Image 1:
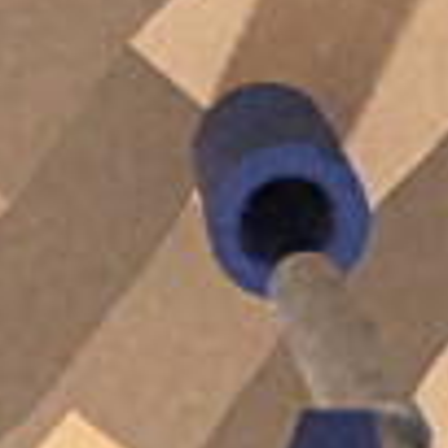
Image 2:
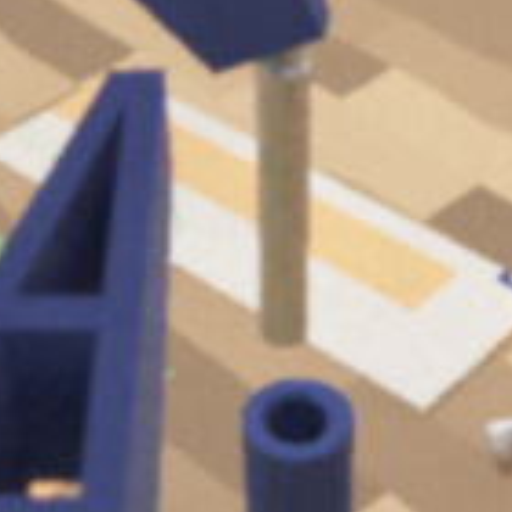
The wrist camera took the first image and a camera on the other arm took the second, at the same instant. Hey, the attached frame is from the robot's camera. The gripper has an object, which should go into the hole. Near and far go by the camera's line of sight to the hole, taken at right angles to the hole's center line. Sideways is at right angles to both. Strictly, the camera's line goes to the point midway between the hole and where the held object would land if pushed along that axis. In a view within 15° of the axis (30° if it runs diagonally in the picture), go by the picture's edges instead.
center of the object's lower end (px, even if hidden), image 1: (304, 285)
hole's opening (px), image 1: (289, 223)
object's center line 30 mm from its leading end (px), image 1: (375, 424)
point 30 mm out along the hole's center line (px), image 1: (335, 347)
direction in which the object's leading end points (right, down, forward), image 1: [-0.03, -0.40, 0.92]
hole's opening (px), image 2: (297, 417)
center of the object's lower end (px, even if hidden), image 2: (283, 333)
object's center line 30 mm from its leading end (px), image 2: (283, 96)
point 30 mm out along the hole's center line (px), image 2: (293, 195)
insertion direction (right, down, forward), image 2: [0.01, 0.78, 0.63]
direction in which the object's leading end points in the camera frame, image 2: [0.00, 0.76, 0.65]
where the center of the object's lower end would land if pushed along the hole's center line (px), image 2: (285, 416)
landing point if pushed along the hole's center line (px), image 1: (288, 240)

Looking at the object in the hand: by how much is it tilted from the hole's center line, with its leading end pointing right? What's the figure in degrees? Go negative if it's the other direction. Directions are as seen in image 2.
-1

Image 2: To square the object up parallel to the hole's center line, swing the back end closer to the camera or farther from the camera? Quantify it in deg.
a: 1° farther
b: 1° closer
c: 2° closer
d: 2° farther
d

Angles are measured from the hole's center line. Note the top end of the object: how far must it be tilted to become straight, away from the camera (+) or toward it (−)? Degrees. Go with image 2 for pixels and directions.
2°
